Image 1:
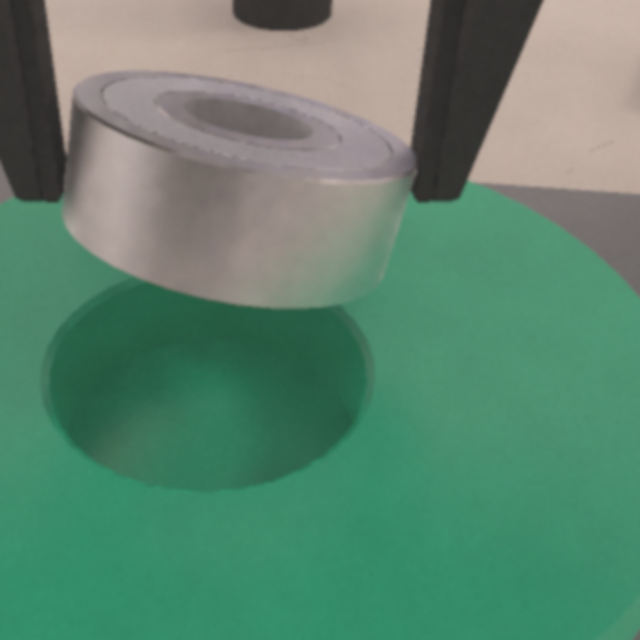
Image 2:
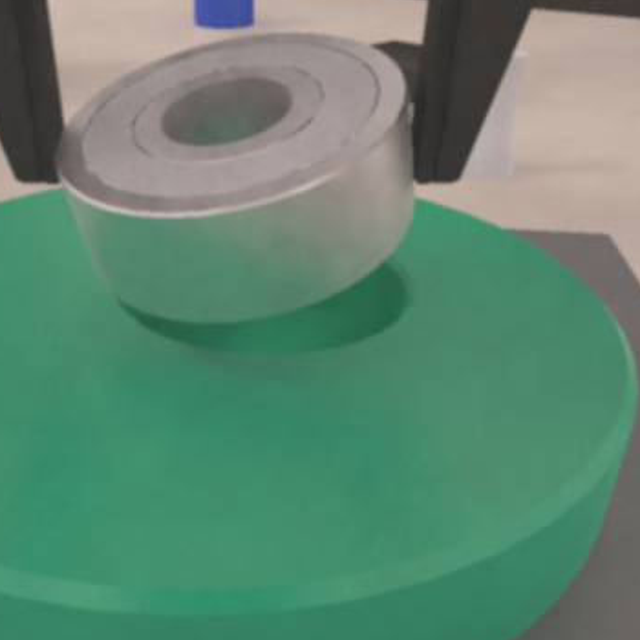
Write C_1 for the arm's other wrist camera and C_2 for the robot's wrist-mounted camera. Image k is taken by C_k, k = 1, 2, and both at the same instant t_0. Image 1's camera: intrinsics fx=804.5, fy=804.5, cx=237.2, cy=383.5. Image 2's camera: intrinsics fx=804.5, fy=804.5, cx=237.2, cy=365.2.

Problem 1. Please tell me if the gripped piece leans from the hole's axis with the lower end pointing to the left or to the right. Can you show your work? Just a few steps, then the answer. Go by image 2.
Lower end at (248, 214)
10 mm back along its center line: (229, 128)
If it were straight, that would be at (249, 118)
The difference has a component of 19.0 px to the left
At about 10.21 px/mm, that's 19.0 / 10.21 = 1.9 mm
Its rear end leans asin(1.9 / 10) = 11° that way, so its lower end points to the right
Final answer: Right
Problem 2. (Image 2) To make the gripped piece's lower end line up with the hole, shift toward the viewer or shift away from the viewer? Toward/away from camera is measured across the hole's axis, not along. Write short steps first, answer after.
Image 2: lower end at (248, 214), hole at (263, 278)
Image 1: lower end at (226, 231), hole at (208, 361)
Let g be the gap along the axis, d the offset away from image 2's camera, and s the offset to the right in image 2
s ≈ -1.8 mm
In image 2 it looks 6.8 mm out along the axis: 0.9 g + 0.43 d = 6.8
In image 1 it looks 13.6 mm out along the axis: 0.74 g - 0.67 d + 0.05 s = 13.6
Solving: g = 11.3 mm, d = -7.9 mm
Final answer: Away
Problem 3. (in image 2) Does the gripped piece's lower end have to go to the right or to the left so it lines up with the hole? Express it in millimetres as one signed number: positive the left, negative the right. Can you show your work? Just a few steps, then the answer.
Lower end at (248, 214), hole at (263, 278)
Gap along the axis ≈ 11.3 mm
Pushed straight in, it lands at (248, 309)
Its miss has a component of 15.4 px to the left
Scale that way ≈ 8.55 px/mm
Offset = 15.4 / 8.55 = 1.8 mm
Final answer: -1.8
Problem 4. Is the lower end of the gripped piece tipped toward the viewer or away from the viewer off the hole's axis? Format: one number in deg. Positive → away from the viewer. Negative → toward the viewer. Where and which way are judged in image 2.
+13
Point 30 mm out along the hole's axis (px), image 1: (199, 92)
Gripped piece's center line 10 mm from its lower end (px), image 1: (245, 137)
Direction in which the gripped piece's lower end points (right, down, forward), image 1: [-0.19, 0.84, 0.51]
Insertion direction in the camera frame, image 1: [0.00, 0.72, 0.70]
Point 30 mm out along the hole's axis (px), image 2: (268, 11)
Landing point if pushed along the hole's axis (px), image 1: (227, 314)
